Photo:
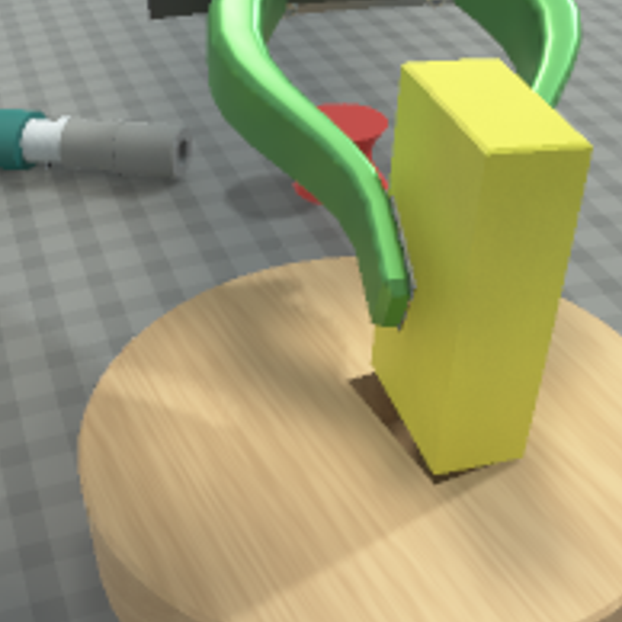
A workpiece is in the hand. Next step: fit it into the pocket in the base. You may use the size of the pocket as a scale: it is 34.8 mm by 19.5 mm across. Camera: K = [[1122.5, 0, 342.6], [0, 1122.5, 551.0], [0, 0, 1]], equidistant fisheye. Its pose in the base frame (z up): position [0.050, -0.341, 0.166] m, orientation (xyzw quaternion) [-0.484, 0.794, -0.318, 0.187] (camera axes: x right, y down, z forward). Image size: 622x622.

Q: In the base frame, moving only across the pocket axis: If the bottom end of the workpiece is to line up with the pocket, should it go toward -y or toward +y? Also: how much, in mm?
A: +y, 2.1 mm
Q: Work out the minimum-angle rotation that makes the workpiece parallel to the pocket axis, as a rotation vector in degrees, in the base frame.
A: [-2, 2, 0]
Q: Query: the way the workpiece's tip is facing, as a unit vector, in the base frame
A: [0.04, 0.04, -1.00]
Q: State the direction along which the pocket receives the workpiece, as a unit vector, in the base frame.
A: [0.00, 0.00, -1.00]
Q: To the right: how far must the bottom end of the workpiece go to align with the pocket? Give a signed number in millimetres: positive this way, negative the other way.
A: -2.3
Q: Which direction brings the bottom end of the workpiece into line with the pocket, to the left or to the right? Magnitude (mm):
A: left, 2.3 mm
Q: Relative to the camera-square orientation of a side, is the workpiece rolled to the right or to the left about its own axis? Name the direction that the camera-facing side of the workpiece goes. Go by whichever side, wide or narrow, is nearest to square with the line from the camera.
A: right
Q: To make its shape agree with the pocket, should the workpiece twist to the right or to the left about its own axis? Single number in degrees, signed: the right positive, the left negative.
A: +8
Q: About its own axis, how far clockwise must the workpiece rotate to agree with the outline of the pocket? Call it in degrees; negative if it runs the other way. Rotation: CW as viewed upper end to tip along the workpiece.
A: -8
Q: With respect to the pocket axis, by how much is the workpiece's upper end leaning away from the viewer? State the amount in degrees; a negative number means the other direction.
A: -1
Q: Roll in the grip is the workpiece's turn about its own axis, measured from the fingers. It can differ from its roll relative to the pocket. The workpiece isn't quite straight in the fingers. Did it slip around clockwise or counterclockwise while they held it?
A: It slipped around counterclockwise, 7 degrees.
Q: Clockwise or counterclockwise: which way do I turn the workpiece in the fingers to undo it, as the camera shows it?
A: clockwise
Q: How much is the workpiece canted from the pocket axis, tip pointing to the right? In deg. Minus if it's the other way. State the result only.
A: -3
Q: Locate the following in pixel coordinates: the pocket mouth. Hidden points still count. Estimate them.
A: (431, 415)
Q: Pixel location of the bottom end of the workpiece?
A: (444, 411)
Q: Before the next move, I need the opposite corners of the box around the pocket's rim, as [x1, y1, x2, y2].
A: [346, 355, 522, 485]
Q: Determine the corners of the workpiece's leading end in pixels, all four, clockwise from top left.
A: (374, 367), (451, 355), (518, 458), (435, 474)
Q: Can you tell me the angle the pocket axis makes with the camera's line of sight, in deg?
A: 50°
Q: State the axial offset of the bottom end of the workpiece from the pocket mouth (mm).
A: 1.1 mm
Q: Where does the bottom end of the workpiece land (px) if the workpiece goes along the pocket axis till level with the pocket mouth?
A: (443, 415)
